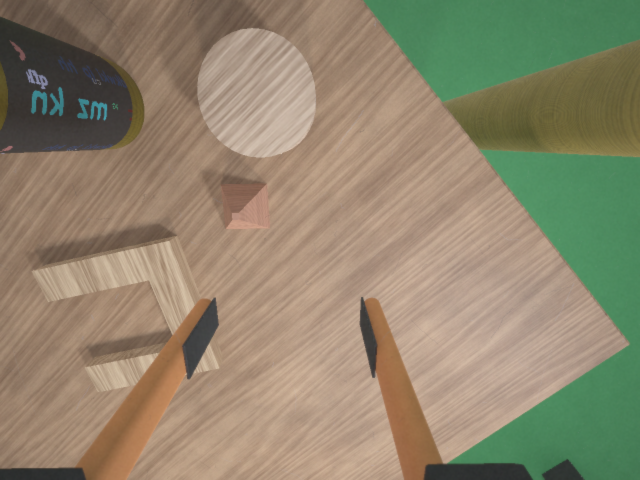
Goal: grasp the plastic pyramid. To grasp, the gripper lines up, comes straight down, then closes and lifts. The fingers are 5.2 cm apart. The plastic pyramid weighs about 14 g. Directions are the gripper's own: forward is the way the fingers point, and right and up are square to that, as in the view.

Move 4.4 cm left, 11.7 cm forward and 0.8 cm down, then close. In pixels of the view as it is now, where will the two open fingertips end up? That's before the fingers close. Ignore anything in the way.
[206, 238] and [278, 237]

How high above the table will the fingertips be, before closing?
1.8 cm

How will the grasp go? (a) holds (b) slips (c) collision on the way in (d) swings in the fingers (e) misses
e

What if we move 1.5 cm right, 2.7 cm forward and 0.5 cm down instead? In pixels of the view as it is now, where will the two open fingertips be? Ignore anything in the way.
[269, 289] and [383, 289]

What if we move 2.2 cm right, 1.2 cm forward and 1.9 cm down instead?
[282, 335] and [405, 334]
